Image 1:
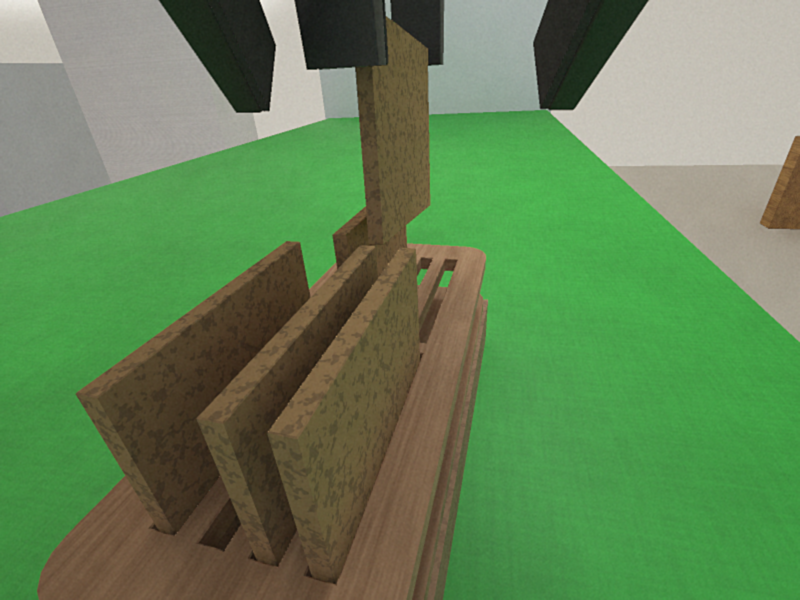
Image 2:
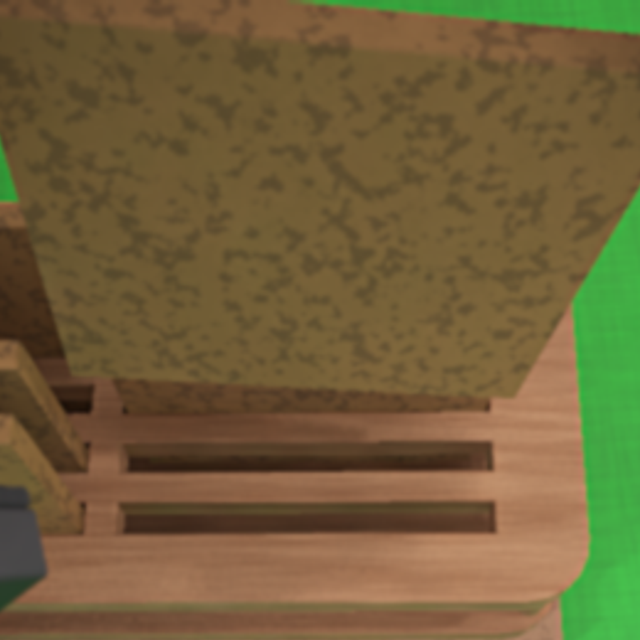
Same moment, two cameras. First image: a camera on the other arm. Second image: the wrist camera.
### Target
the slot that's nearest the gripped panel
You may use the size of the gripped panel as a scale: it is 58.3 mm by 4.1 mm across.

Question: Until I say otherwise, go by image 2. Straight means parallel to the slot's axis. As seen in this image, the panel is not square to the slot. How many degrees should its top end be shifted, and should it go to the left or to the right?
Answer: 7 degrees, to the left
